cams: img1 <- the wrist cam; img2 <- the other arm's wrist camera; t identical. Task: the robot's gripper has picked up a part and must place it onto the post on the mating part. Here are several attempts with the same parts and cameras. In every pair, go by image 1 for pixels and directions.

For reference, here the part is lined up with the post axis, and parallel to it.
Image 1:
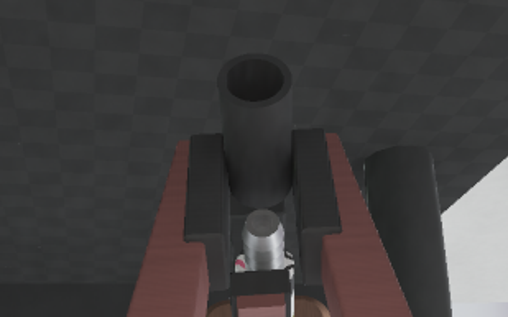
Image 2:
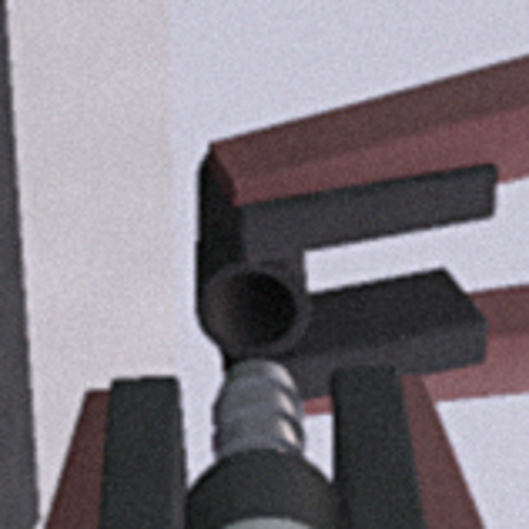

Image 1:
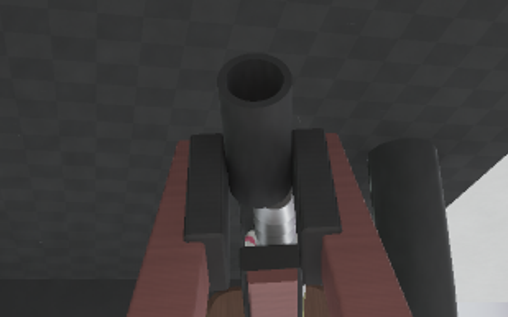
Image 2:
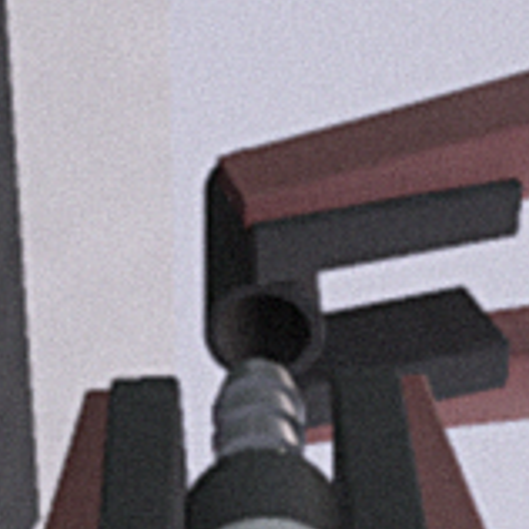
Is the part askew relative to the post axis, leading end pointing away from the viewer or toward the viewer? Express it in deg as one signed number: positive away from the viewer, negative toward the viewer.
0.0

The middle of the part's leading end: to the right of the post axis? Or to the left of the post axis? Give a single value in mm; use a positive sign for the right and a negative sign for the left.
-3

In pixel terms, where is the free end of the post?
(274, 195)

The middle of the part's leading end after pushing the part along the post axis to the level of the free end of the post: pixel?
(261, 200)

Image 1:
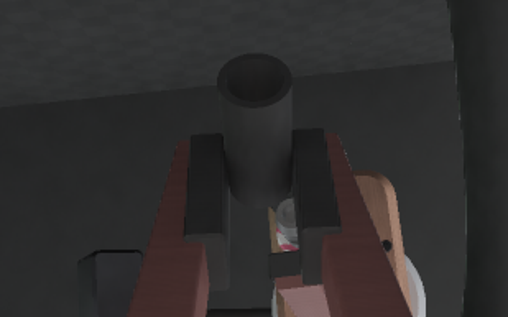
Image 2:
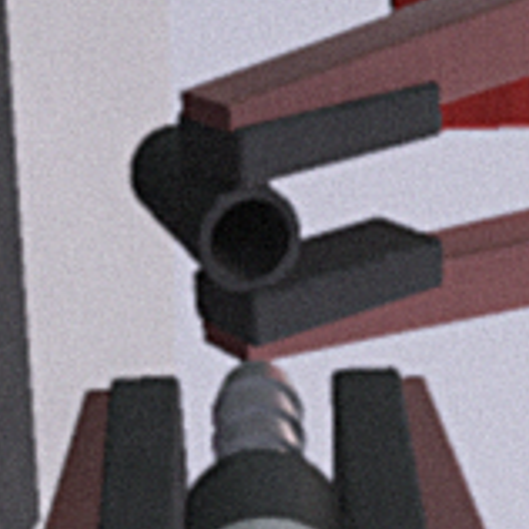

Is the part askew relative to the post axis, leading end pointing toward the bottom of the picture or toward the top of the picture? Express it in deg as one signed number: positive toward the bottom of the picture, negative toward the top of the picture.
19.0

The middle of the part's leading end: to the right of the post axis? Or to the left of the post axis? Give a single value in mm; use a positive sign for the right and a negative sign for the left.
-2

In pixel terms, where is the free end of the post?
(291, 213)

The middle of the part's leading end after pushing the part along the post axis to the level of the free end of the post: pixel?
(282, 215)

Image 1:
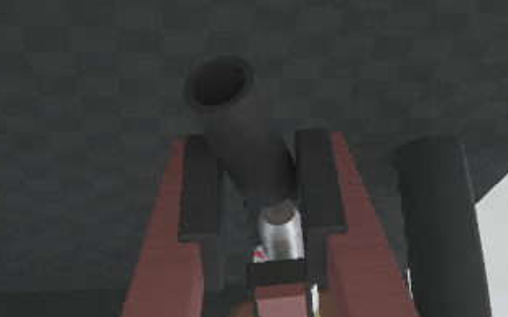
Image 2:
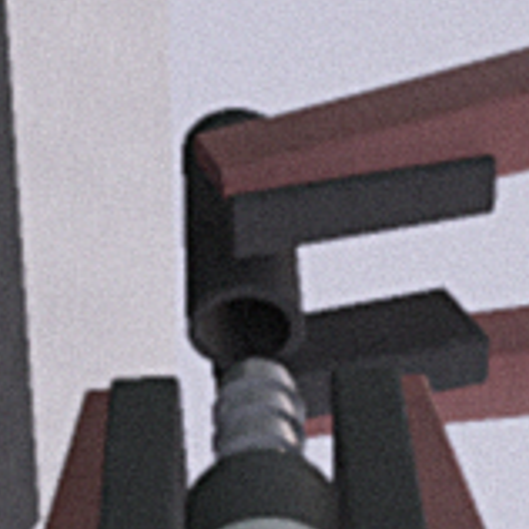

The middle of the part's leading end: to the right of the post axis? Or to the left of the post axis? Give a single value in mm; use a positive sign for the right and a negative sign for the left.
-1

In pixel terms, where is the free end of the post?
(278, 211)

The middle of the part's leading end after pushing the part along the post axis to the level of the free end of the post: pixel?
(272, 208)
